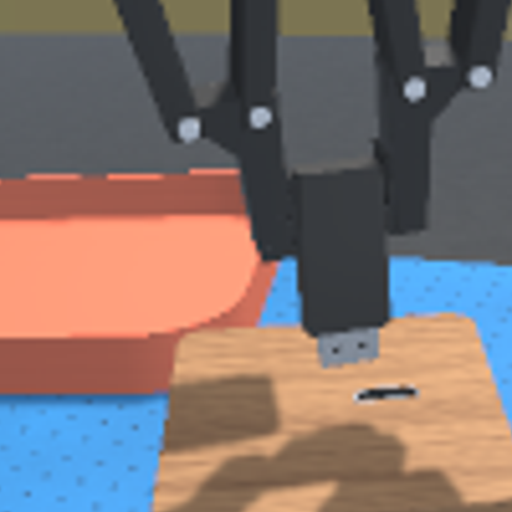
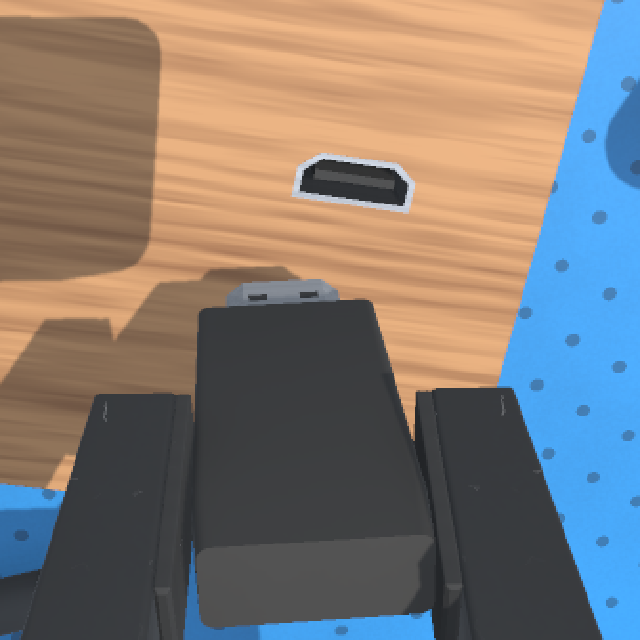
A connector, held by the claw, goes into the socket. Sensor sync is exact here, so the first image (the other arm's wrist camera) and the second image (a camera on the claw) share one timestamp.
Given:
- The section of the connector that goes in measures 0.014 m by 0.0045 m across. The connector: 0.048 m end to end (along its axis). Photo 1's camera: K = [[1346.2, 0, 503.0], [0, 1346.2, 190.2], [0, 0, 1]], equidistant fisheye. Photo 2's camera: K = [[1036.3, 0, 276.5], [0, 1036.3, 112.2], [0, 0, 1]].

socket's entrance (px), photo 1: (386, 393)
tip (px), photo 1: (348, 360)
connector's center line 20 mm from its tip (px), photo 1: (343, 281)
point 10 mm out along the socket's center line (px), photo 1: (384, 357)
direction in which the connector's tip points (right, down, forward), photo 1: [0.02, 0.95, 0.31]
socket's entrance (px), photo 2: (355, 181)
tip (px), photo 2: (282, 295)
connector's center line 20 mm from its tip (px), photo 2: (293, 386)
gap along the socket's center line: 15 mm
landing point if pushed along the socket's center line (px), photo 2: (275, 243)
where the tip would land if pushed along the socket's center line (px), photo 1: (352, 416)
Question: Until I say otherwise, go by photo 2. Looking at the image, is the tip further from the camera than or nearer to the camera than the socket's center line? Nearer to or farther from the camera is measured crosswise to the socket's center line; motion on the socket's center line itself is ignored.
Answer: further
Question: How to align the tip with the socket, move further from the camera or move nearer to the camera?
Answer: nearer
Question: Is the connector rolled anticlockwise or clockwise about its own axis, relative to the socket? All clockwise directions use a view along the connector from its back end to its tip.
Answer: anticlockwise
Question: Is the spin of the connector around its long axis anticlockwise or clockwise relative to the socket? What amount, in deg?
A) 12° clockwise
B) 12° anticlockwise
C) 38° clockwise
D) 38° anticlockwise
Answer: B
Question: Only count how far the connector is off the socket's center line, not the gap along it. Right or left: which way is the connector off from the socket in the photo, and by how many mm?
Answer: Left, 13 mm
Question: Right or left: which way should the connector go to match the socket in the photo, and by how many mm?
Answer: Right, 13 mm
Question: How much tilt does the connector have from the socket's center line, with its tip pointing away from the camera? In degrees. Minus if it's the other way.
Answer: 0
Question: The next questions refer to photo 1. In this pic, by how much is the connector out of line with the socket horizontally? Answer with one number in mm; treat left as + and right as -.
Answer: +9 mm
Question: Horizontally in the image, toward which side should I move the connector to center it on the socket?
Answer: The right.
